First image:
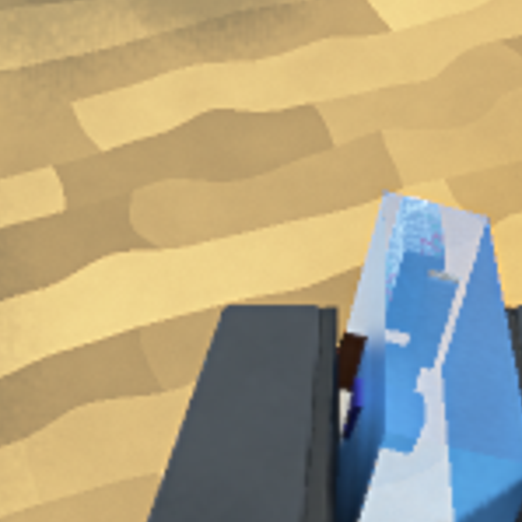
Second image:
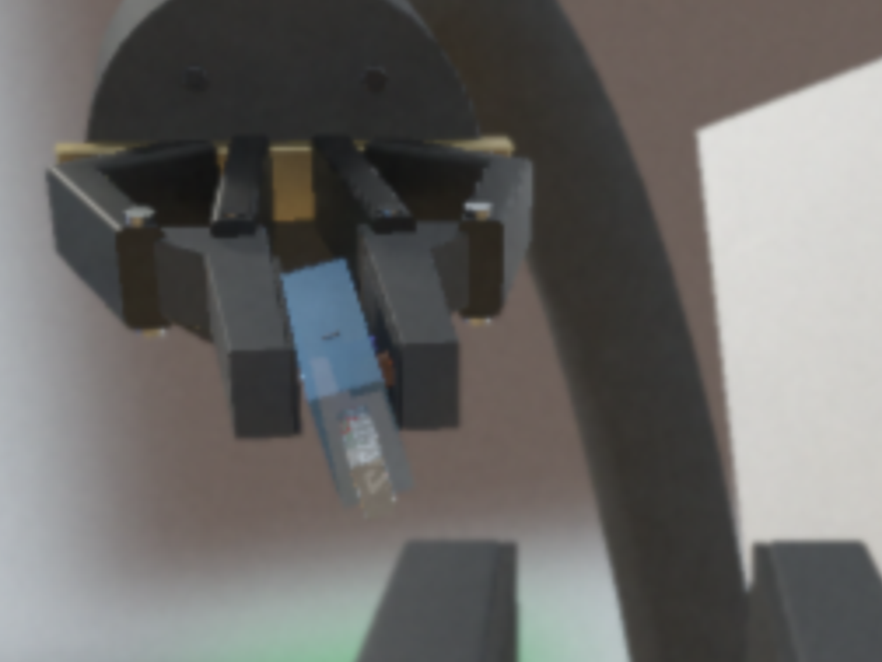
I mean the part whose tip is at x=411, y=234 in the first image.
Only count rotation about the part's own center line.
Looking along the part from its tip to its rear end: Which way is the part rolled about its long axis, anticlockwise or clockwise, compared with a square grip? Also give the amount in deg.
Anticlockwise, 15 degrees
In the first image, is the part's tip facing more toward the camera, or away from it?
Away
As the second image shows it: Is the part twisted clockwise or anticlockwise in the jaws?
Anticlockwise
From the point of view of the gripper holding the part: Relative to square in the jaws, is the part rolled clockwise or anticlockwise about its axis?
Clockwise
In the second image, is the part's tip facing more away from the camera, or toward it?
Toward
